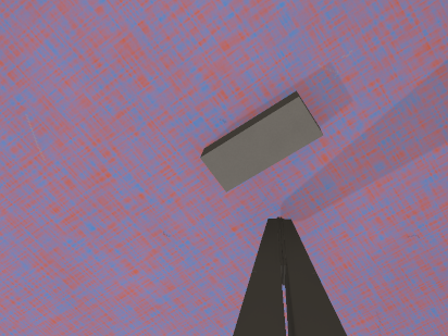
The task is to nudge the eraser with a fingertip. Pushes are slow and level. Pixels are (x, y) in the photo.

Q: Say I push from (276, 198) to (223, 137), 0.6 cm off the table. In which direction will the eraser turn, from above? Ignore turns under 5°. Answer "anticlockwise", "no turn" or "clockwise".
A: clockwise
